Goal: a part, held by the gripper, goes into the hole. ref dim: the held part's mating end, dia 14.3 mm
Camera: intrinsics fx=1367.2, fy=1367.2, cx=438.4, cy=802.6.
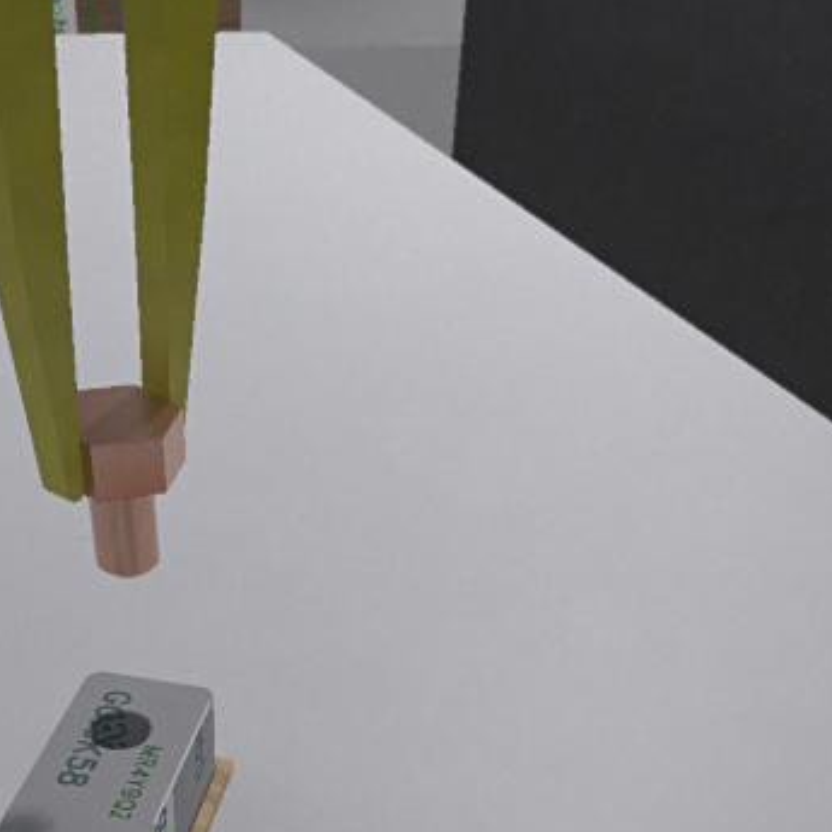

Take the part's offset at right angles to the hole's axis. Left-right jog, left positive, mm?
4.9 mm

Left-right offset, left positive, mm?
-4.9 mm

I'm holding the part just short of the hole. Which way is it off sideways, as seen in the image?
Right.

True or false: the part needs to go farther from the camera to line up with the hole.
False
